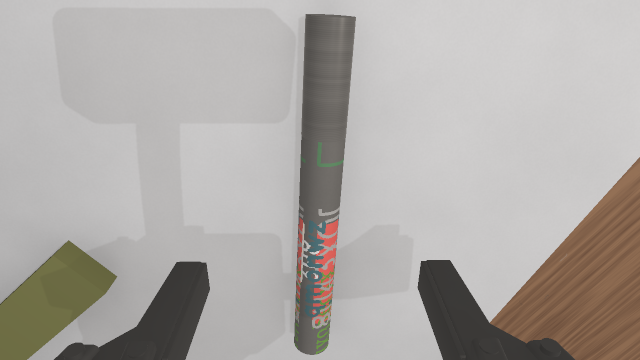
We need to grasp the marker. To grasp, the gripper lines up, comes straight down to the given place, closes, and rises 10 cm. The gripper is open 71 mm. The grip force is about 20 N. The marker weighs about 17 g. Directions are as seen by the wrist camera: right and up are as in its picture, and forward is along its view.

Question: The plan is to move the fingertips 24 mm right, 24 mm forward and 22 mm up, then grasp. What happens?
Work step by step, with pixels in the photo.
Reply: Open fingertips: (285, 204) and (464, 203)
Their height above the table: 6 mm
Way in: clear.
The fingers overlap it by 10 mm from their tips.
Width at the pads: 15 mm
Once gripped, the pads press on it head-on.
Weight: about 17 g
Center of mass: (319, 207), 0 mm horizontally from the middle of where it's gripped
The pads can hold that.
Answer: It's held firmly, and lifts cleanly.

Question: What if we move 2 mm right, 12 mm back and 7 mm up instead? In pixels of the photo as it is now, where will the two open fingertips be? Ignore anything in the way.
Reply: (203, 260) and (434, 259)

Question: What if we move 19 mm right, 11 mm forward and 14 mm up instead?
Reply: (267, 229) and (462, 228)
